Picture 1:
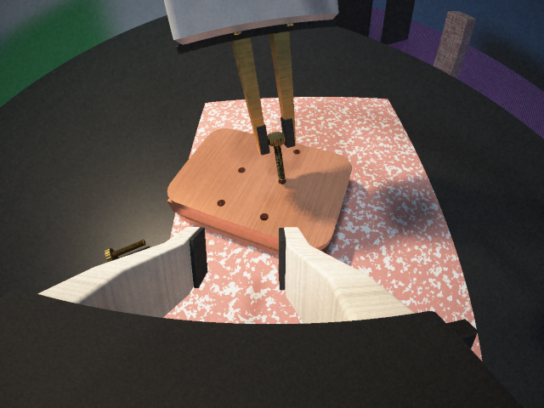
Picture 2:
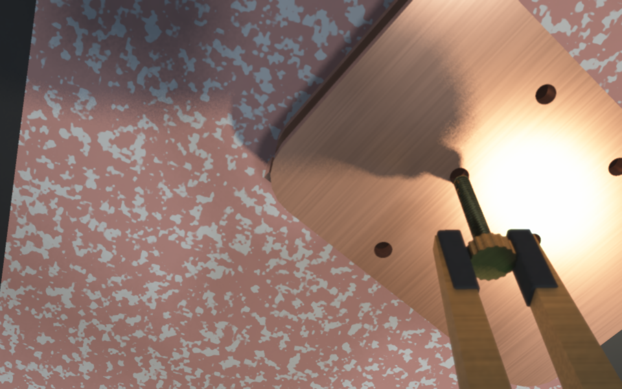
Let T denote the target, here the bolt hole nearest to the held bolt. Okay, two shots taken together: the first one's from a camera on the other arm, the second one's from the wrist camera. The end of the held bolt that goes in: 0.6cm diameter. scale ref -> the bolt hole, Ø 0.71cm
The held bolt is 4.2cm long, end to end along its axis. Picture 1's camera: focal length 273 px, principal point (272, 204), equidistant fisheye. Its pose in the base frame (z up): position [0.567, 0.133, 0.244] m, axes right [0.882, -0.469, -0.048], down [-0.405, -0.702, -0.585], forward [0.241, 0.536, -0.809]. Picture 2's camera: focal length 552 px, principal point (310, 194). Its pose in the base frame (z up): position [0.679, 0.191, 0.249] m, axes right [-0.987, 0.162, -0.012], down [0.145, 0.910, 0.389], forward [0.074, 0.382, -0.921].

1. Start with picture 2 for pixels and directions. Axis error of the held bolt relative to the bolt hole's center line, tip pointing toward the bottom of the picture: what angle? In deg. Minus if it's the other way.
-14

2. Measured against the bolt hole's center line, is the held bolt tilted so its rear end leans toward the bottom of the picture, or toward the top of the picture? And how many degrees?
Down, 14°

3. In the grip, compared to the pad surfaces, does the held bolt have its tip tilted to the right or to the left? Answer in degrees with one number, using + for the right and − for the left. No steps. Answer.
0

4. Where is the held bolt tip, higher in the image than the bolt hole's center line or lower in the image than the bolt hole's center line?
Lower

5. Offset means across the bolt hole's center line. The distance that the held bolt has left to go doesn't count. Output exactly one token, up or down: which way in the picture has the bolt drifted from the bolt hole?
down

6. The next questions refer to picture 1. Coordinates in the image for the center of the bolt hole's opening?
(282, 181)

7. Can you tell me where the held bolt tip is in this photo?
(281, 178)

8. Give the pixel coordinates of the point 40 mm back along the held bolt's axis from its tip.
(275, 137)

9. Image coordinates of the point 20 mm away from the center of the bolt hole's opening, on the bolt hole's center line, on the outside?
(281, 165)

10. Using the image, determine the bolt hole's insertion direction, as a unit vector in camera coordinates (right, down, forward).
[0.05, 0.59, 0.81]

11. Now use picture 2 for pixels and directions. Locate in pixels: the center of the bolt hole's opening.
(459, 176)

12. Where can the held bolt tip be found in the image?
(461, 181)

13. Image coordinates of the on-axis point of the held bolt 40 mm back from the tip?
(491, 260)

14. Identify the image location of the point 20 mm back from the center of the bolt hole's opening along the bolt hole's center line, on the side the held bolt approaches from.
(474, 198)

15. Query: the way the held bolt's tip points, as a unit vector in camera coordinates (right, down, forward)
[0.00, -0.60, 0.80]

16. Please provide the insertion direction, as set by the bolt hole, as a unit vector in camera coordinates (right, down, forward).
[0.01, -0.39, 0.92]

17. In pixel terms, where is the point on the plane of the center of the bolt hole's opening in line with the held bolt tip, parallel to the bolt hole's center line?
(459, 178)

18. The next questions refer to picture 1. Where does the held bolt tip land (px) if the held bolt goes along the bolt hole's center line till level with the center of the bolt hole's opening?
(281, 180)

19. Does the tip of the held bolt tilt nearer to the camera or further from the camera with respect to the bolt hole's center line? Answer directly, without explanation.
Nearer

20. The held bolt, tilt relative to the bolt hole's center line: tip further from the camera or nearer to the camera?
Nearer
